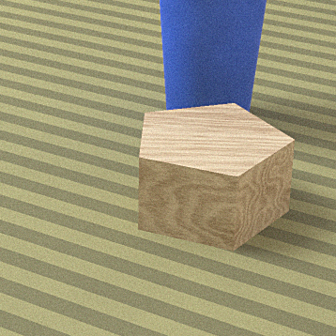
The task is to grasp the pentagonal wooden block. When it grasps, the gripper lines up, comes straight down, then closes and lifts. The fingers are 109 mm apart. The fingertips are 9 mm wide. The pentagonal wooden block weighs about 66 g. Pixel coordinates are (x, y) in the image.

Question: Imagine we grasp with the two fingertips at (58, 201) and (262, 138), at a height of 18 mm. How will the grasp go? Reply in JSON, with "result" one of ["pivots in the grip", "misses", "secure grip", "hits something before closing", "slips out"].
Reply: {"result": "secure grip"}
